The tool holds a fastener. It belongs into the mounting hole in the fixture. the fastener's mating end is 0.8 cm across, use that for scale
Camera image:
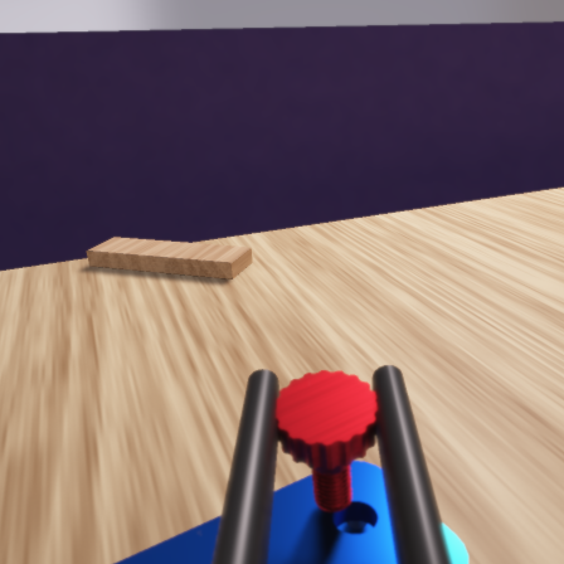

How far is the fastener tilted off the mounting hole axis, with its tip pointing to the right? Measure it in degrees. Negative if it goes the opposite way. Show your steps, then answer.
Tip at [333, 497]
20 mm back along its center line: [327, 429]
If it were straight, that would be at [330, 416]
The difference has a component of 2.9 px to the left
At about 5.26 px/mm, that's 2.9 / 5.26 = 0.6 mm
Its upper end leans asin(0.6 / 20) = 2° that way, so its tip points to the right
=> 2
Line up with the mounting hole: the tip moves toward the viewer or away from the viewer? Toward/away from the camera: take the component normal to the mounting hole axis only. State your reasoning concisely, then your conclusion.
Tip at [333, 497], mounting hole at [355, 517]
Gap along the axis ≈ 2.4 mm
Pushed straight in, it lands at [333, 506]
Its miss has a component of 11.2 px away from the viewer
Scale that way ≈ 3.57 px/mm
Offset = 11.2 / 3.57 = 3.1 mm
=> toward
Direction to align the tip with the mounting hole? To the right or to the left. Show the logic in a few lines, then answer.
Tip at [333, 497], mounting hole at [355, 517]
Gap along the axis ≈ 2.4 mm
Pushed straight in, it lands at [333, 506]
Its miss has a component of 21.8 px to the left
Scale that way ≈ 4.86 px/mm
Offset = 21.8 / 4.86 = 4.5 mm
=> right
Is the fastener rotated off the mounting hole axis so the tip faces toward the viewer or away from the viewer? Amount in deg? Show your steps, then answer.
Tip at [333, 497]
20 mm back along its center line: [327, 429]
If it were straight, that would be at [330, 416]
The difference has a component of 10.9 px toward the viewer
At about 3.14 px/mm, that's 10.9 / 3.14 = 3.5 mm
Its upper end leans asin(3.5 / 20) = 10° that way, so its tip points away from the viewer
=> away, 10°
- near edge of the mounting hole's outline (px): [356, 534]
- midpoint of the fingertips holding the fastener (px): [325, 393]
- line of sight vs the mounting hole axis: 46°
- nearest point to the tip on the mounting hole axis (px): [355, 508]
